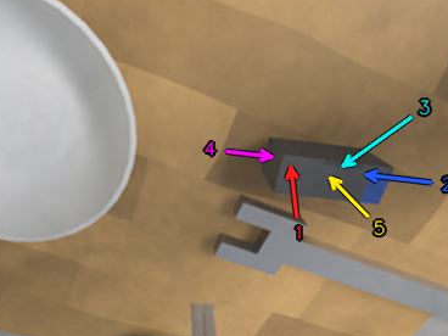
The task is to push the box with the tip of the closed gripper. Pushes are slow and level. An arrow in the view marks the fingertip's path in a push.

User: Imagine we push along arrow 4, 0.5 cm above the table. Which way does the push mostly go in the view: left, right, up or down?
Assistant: right

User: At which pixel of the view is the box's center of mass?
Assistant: [321, 169]

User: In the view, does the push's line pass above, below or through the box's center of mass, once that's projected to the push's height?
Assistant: Through it

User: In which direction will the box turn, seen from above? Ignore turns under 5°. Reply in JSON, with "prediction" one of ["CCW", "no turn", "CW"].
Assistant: {"prediction": "no turn"}
